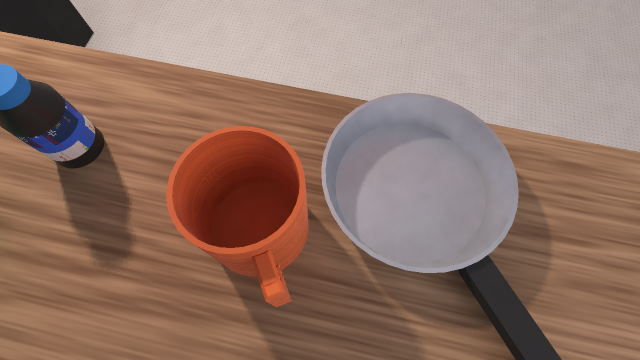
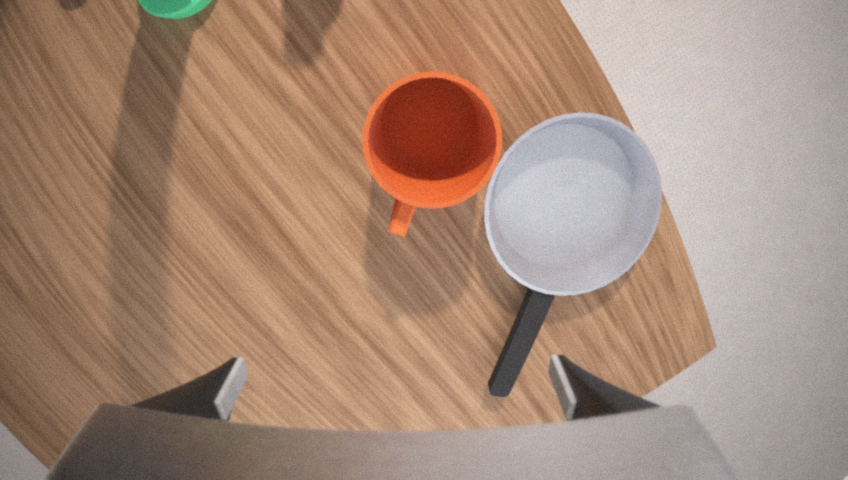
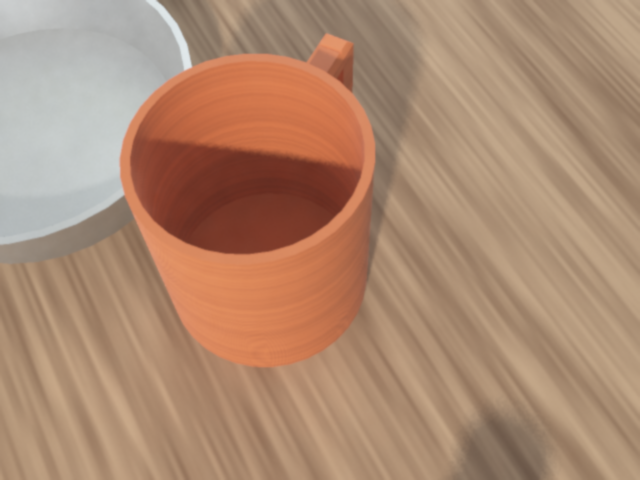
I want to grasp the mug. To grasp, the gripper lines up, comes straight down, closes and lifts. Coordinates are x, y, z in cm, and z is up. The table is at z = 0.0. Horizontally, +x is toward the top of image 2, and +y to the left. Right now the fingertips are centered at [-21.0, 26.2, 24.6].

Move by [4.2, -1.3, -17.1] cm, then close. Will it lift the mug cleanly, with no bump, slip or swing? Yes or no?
Yes
